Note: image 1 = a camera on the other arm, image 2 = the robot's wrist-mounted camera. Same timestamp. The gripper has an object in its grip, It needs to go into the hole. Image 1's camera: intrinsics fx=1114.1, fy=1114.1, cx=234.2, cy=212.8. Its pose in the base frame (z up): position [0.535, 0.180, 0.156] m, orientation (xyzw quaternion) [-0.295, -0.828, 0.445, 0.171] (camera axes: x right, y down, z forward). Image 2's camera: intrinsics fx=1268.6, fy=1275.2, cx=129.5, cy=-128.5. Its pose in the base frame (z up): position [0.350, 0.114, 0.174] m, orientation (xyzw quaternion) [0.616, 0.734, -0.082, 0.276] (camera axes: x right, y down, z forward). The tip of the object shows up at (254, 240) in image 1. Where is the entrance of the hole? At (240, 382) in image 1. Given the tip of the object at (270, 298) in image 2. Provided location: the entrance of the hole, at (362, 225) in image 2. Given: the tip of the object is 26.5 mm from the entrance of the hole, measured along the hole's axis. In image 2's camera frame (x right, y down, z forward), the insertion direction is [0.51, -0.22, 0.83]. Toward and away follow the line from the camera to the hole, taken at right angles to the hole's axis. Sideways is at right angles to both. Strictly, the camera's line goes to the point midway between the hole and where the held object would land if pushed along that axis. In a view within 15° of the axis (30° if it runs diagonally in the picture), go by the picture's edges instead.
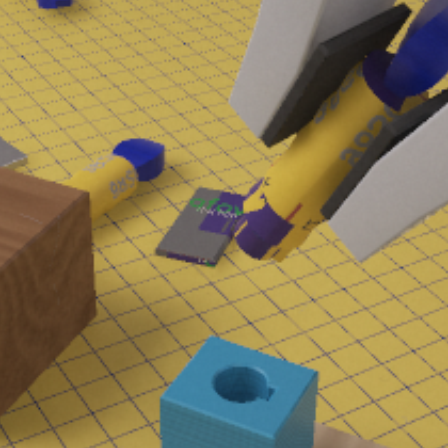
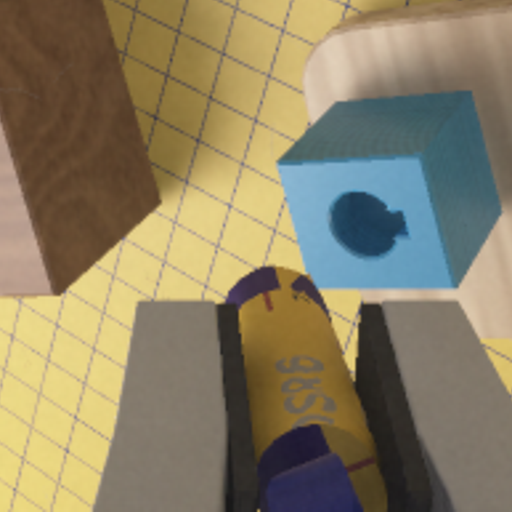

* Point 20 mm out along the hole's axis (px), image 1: (243, 287)
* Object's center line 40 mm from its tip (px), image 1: (404, 72)
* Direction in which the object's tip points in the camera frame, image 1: [-0.49, 0.58, 0.65]
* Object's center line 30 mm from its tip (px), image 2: (307, 441)
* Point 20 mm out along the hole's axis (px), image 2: (303, 302)
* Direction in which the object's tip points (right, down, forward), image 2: [0.00, -0.09, 1.00]
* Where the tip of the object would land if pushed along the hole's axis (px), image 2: (354, 196)
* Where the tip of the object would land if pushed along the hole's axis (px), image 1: (250, 368)
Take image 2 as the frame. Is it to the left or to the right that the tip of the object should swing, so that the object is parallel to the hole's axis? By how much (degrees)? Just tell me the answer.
Right, 20°
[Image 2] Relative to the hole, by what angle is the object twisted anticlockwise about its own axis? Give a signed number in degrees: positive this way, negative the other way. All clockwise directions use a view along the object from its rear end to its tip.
8
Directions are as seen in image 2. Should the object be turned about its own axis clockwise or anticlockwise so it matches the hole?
Clockwise
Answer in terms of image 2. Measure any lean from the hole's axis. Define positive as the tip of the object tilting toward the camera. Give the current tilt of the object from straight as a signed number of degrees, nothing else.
-25
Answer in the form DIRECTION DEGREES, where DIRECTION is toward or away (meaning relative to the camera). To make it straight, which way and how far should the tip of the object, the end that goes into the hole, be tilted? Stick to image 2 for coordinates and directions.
toward 25
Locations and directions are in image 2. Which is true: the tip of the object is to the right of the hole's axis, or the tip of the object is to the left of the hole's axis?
Left
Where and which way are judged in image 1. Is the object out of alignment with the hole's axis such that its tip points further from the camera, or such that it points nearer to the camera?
Further
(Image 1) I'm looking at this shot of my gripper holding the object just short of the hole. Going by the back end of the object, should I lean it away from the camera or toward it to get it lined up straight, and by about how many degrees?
Away from the camera, 14°
